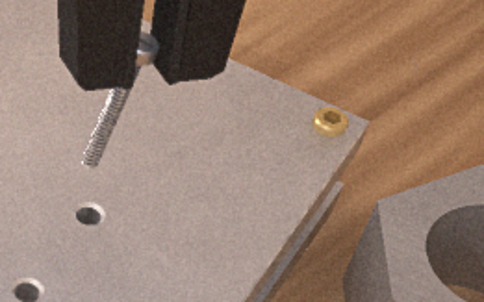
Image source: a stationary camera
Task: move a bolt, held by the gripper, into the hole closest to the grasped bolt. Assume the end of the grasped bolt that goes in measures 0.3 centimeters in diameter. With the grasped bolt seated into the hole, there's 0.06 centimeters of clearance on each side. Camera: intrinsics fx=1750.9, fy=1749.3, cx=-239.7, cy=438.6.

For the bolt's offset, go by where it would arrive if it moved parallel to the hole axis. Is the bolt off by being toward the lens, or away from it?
Away from the lens, 0.9 mm.
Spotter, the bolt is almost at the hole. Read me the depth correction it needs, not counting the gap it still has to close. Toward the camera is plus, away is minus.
+0.9 mm
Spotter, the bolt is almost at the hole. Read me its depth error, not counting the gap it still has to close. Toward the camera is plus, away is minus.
-0.9 mm
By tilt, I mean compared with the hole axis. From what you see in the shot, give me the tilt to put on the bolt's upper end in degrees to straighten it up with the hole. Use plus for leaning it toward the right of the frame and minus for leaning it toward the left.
-7°
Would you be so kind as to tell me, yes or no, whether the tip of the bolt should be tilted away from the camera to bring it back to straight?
Yes
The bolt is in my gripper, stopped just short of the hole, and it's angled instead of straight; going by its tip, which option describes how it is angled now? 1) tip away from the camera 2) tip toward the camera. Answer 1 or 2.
2
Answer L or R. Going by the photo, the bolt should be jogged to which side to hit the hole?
R
